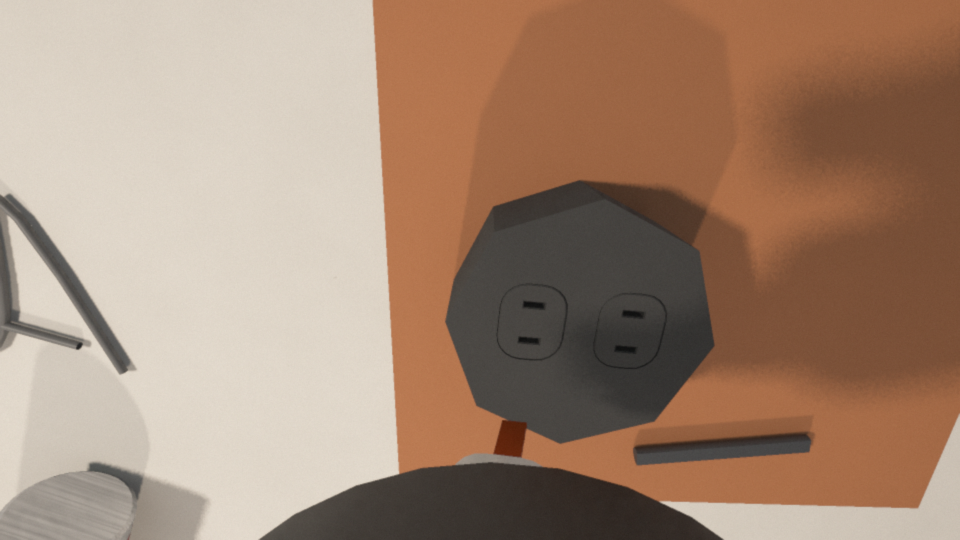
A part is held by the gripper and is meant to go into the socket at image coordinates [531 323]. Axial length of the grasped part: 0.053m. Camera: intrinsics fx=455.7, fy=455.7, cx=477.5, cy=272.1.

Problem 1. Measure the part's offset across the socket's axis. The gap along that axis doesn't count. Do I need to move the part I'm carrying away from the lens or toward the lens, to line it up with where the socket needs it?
I need to move it toward the lens.
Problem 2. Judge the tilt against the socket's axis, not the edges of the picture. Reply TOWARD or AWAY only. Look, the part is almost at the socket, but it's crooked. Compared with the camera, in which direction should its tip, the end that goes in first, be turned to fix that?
TOWARD
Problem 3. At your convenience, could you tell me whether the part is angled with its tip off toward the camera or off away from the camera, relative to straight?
Away
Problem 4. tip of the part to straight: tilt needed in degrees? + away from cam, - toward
-7°
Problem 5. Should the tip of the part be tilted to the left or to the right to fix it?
The tip should be tilted to the left.
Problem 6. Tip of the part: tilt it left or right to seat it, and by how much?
Left by 9°
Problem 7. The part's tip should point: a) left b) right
a
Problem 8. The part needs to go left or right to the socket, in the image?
Right
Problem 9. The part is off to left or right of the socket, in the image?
Left
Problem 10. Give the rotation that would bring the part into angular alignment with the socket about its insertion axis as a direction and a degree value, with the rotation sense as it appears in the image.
clockwise 6 deg
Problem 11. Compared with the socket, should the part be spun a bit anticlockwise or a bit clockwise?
clockwise
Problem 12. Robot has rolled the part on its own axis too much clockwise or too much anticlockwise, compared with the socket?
anticlockwise
